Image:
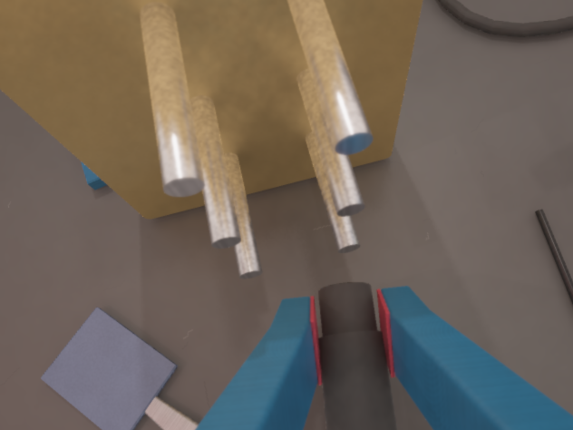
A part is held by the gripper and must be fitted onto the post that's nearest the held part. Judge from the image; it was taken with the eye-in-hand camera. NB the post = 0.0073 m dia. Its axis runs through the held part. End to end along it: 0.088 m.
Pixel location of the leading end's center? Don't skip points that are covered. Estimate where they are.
[344, 288]
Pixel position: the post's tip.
[349, 248]
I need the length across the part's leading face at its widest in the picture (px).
53
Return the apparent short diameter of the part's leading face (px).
11
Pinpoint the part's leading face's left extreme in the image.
[318, 291]
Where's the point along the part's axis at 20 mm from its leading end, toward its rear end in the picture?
[352, 356]
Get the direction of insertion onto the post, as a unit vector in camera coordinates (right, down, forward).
[-0.25, -0.89, 0.39]
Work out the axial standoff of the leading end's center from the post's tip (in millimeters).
11
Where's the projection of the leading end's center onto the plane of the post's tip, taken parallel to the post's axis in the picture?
[334, 253]
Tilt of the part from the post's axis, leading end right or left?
Right
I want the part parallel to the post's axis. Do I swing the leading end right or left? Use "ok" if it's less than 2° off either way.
Left
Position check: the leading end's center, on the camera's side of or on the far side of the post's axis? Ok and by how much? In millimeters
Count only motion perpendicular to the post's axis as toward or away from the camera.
1 mm to the far side
